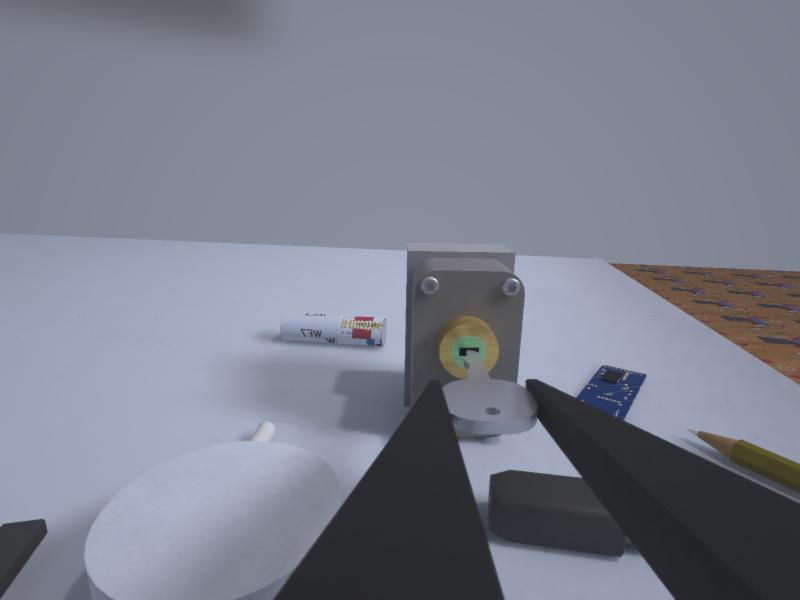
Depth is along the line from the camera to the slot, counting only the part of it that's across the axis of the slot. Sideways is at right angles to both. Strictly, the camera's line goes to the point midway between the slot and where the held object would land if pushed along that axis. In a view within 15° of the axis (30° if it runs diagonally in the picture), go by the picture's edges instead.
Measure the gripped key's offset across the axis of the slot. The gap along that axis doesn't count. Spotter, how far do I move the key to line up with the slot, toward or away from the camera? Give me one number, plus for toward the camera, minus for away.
+0.7 mm
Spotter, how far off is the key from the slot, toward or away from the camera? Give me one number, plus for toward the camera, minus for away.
-0.7 mm
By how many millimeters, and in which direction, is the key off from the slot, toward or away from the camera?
0.7 mm away from the camera
